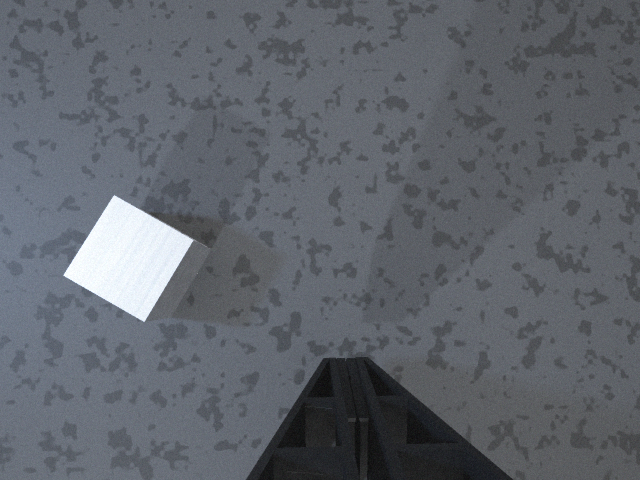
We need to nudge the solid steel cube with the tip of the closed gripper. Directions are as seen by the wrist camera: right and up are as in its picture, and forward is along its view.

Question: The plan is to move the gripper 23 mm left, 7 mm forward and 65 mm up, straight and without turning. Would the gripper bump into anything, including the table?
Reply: No.

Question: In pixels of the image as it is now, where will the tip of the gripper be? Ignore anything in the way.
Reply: [261, 141]

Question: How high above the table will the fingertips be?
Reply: 17 mm

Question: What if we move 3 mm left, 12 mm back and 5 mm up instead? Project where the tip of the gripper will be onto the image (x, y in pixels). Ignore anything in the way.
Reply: [333, 376]

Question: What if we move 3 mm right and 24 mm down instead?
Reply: [357, 476]
